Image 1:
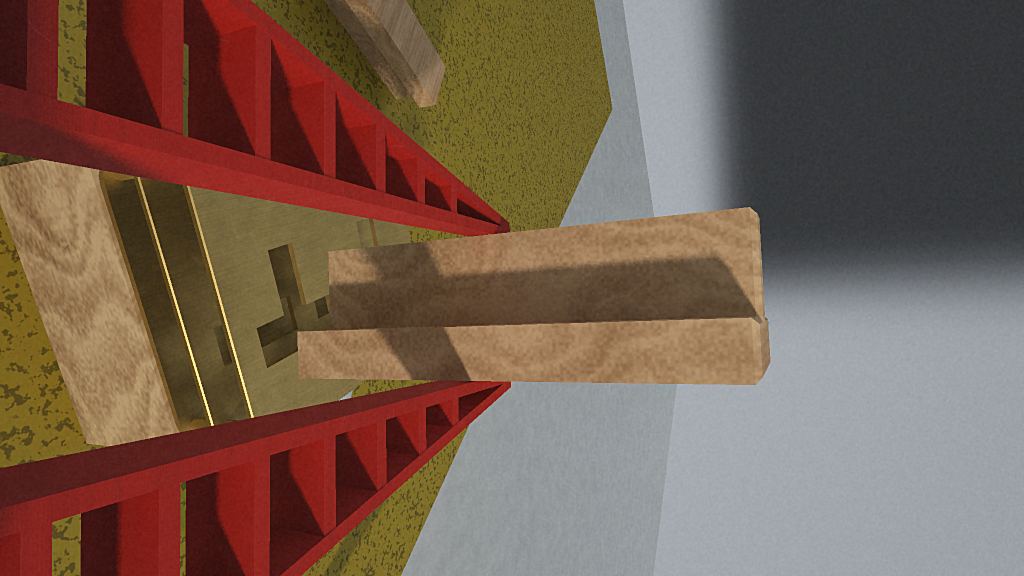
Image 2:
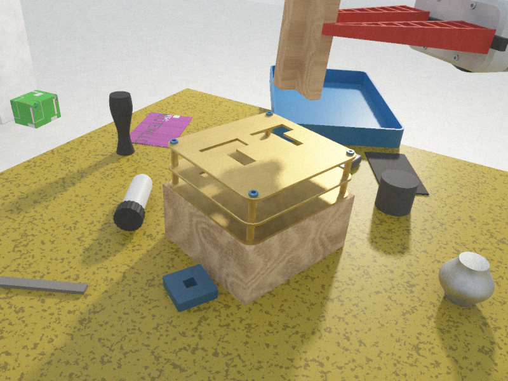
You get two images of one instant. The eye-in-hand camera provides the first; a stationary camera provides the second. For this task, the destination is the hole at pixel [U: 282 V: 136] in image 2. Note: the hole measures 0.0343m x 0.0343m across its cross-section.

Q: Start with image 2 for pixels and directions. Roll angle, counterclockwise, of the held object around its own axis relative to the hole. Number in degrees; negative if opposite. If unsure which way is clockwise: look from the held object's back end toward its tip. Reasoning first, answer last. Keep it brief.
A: Across its tip, its midline runs from (284, 92) to (320, 91)
Matched to the hole, that would run from (288, 95) to (316, 89)
So it's rolled about 18° clockwise
So: -18

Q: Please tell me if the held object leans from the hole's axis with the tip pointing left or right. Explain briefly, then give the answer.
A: Tip at (302, 92)
50 mm back along its center line: (316, 20)
If it were straight, that would be at (311, 19)
The difference has a component of 4.1 px right
At about 1.51 px/mm, that's 4.1 / 1.51 = 2.7 mm
Its back end leans asin(2.7 / 50) = 3° that way, so its tip points left
So: Left

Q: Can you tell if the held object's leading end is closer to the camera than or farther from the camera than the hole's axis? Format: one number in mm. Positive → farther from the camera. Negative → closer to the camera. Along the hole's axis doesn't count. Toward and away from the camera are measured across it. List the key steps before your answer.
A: Image 2: tip at (302, 92), hole at (282, 136)
Image 1: tip at (338, 312), hole at (292, 297)
Let g be the gap along the axis, d the offset away from image 2's camera, and s the offset to the right in image 2
s ≈ 11.2 mm
In image 2 it looks 33.4 mm out along the axis: 0.91 g + 0.42 d - 0.01 s = 33.4
In image 1 it looks 4.4 mm across the axis (down is positive): 0.85 d - 0.53 s = 4.4
Solving: g = 31.2 mm, d = 12.2 mm
So: +12.2

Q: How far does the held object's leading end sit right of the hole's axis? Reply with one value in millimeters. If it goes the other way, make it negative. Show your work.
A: Tip at (302, 92), hole at (282, 136)
Gap along the axis ≈ 31.3 mm
Pushed straight in, it lands at (297, 131)
Its miss has a component of 15.0 px right
Scale that way ≈ 1.34 px/mm
Offset = 15.0 / 1.34 = 11.2 mm
So: +11.2
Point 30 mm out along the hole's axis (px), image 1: (369, 295)
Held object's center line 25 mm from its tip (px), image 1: (412, 308)
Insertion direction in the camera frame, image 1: [-0.92, 0.03, 0.39]
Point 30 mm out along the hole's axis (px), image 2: (286, 98)
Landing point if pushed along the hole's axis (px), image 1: (254, 313)

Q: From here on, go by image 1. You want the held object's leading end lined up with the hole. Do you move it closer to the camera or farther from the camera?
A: Farther

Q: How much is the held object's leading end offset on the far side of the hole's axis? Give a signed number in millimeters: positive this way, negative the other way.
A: -15.9
